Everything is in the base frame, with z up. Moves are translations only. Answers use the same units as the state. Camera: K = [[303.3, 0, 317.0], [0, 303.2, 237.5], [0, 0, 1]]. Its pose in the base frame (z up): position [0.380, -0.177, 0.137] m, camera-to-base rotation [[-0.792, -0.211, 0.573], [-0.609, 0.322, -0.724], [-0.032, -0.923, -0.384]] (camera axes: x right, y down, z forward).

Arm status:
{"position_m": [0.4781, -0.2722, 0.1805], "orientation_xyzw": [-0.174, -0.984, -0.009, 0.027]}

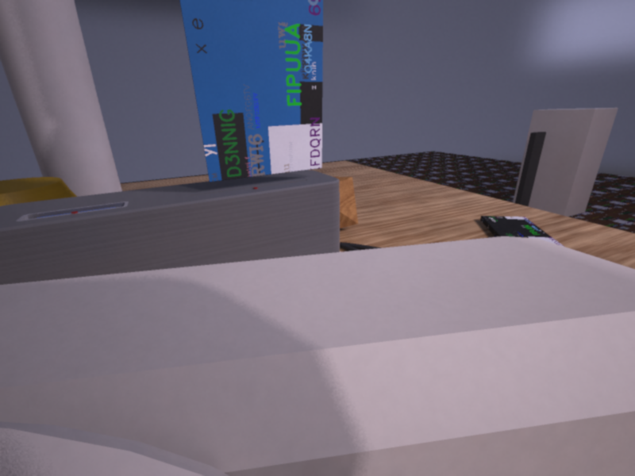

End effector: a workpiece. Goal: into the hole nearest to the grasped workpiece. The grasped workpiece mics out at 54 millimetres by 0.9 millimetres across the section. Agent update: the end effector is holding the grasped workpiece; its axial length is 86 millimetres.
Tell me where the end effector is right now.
[0.4781, -0.2722, 0.1805]
